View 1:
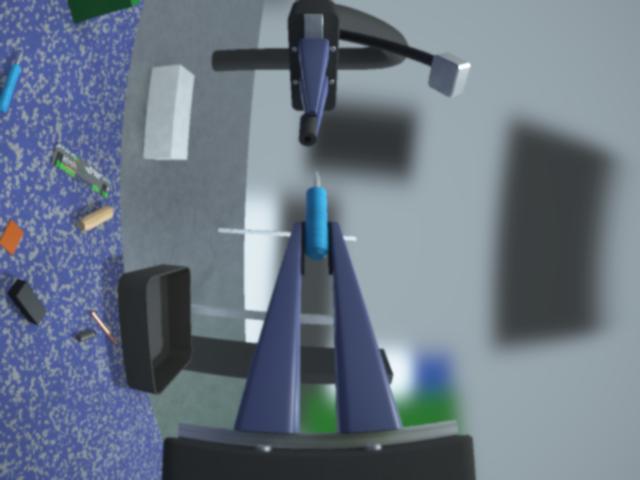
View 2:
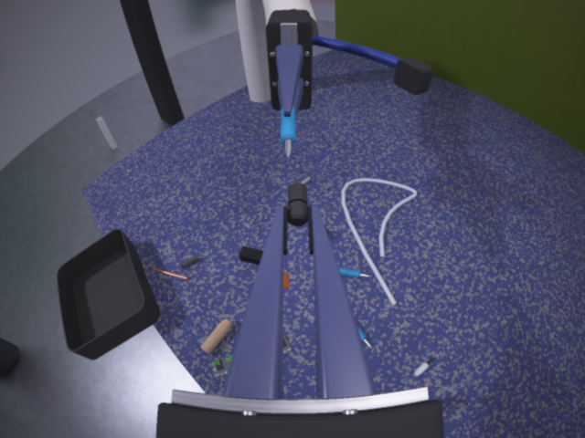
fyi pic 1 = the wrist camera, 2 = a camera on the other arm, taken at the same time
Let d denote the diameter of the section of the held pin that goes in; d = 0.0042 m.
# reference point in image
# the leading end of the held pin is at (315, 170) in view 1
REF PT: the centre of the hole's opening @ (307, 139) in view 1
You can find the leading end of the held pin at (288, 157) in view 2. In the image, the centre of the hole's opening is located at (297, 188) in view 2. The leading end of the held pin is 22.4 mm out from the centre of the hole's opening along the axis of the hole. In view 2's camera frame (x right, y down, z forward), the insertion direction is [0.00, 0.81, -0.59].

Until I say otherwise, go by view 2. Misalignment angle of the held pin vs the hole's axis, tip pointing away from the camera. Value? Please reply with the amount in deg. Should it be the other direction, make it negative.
0
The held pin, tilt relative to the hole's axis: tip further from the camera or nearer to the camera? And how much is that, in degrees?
0°
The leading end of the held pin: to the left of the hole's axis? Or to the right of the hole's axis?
Left
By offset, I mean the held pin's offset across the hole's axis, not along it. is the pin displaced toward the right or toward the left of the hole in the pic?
toward the left
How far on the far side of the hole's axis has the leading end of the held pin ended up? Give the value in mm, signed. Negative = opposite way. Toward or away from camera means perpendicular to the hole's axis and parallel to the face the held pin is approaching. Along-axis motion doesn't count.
-5
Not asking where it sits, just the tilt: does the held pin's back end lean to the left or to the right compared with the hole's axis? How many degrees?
Left, 1°
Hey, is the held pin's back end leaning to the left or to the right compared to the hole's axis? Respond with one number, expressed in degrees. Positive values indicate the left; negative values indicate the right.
1
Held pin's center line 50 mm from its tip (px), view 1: (316, 244)
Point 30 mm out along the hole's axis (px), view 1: (306, 172)
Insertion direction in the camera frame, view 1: [-0.02, -0.82, 0.57]
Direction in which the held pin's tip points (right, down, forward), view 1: [-0.02, -0.83, 0.56]
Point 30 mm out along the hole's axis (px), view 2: (296, 155)
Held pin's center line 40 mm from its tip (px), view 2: (288, 121)
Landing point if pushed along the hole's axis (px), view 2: (287, 183)
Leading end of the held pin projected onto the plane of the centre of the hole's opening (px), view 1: (315, 146)
